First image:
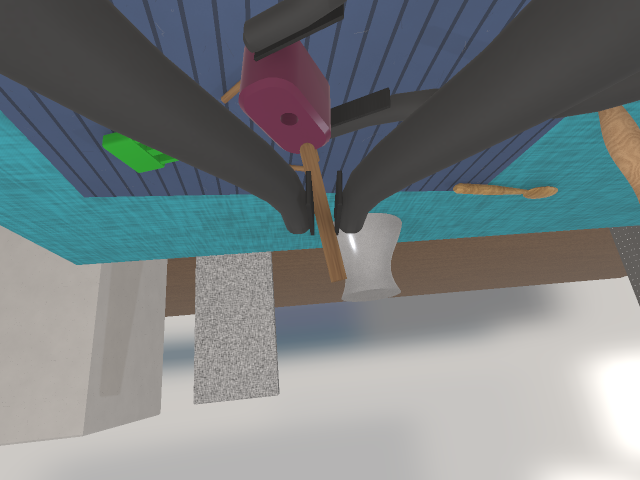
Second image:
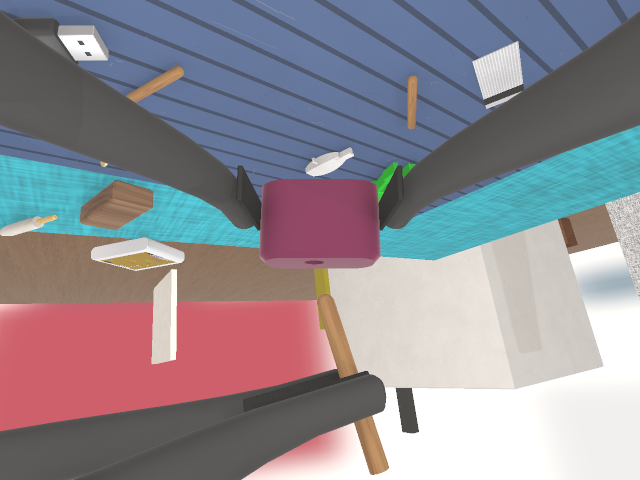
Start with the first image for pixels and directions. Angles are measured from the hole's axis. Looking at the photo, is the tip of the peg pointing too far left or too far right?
It's pointing too far left.
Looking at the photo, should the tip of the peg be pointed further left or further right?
It should be pointed further right.
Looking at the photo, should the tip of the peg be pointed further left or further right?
It should be pointed further right.
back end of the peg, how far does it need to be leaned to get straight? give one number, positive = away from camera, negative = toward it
-12°
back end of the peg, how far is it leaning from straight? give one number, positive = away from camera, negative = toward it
+12°
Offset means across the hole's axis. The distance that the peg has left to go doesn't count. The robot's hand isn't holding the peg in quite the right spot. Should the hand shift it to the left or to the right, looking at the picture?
It should shift it to the left.
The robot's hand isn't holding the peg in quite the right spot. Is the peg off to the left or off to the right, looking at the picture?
It's off to the right.
